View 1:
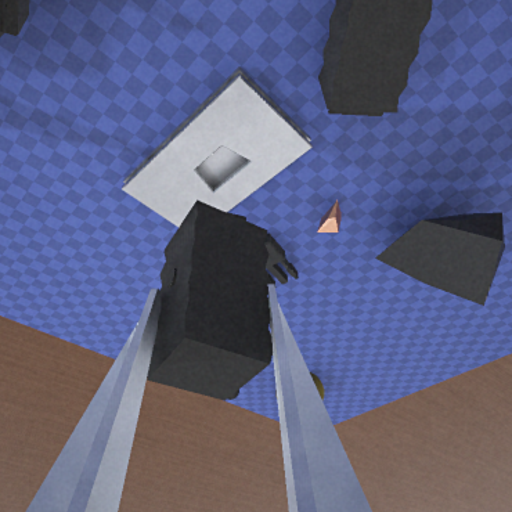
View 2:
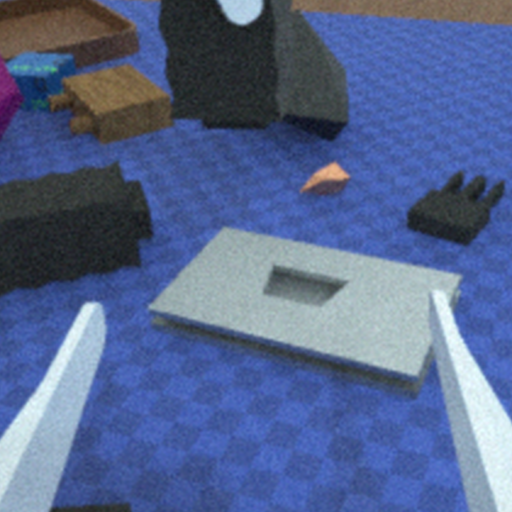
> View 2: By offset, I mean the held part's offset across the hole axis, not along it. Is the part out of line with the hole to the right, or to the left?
left
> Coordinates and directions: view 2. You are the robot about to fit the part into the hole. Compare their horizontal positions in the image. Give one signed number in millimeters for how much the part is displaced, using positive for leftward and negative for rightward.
+14.8 mm
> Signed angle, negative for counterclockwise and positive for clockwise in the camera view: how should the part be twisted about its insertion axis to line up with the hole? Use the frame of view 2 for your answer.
15.5°
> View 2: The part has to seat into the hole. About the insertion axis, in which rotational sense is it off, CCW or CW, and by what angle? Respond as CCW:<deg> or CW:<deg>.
CCW:15.5
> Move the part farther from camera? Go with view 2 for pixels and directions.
Yes
